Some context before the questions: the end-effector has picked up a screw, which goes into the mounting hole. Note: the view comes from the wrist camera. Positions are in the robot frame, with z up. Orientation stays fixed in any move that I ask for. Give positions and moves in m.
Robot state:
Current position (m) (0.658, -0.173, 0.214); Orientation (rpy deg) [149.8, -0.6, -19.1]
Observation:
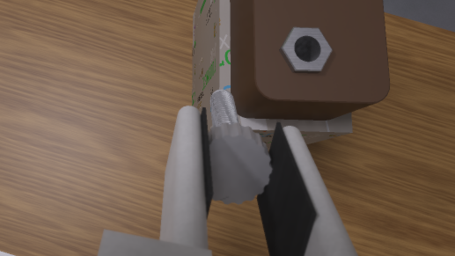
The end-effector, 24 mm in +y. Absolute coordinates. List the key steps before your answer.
Now at (0.658, -0.173, 0.214)
Move by (0.000, 0.024, 0.000)
x: 0.658 + 0.000 = 0.658
y: -0.173 + 0.024 = -0.149
z: 0.214 + 0.000 = 0.214
Final answer: (0.658, -0.149, 0.214)
